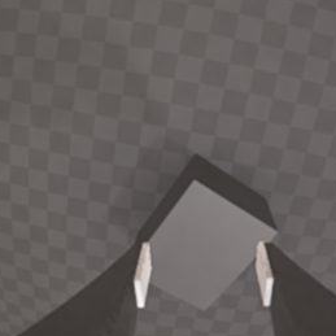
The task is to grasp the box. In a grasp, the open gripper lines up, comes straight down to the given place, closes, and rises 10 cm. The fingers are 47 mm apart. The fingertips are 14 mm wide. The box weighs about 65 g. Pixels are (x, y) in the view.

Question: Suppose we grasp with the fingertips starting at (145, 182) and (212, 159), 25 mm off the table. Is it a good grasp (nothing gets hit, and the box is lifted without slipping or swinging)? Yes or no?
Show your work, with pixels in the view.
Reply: Way in: clear.
The fingers overlap it by 24 mm from their tips.
They only catch its edge, so the first finger pushes it aside.
Answer: No
